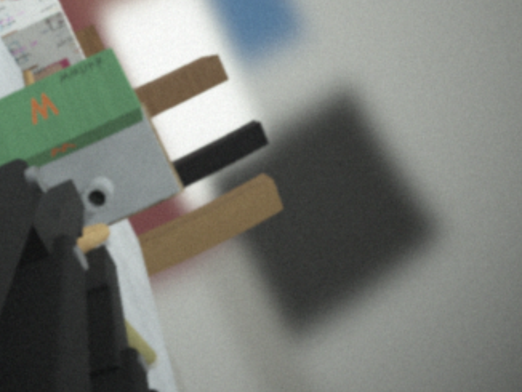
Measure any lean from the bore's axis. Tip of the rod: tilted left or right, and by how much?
Right by 5°

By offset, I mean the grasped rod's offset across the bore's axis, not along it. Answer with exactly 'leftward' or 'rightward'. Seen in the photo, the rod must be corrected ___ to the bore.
leftward

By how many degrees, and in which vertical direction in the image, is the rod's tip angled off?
11° down

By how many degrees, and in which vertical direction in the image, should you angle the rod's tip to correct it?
11° up

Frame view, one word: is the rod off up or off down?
down

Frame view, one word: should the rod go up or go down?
up
